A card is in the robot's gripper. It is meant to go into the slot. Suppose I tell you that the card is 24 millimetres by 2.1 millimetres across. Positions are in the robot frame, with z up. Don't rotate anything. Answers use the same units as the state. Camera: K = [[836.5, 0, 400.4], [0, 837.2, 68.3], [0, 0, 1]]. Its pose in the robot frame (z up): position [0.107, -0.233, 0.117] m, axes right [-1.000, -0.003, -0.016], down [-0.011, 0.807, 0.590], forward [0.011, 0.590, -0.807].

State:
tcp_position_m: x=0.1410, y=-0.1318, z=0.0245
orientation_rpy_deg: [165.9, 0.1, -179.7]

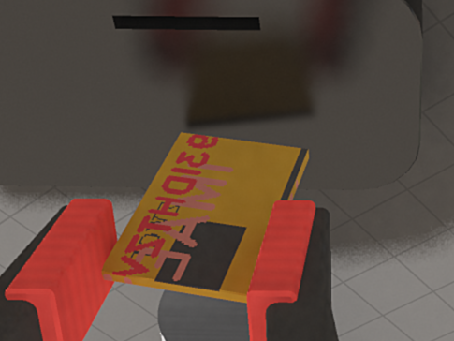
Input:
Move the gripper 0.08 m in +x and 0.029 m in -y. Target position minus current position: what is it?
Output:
x=0.0800, y=-0.0290, z=0.0000
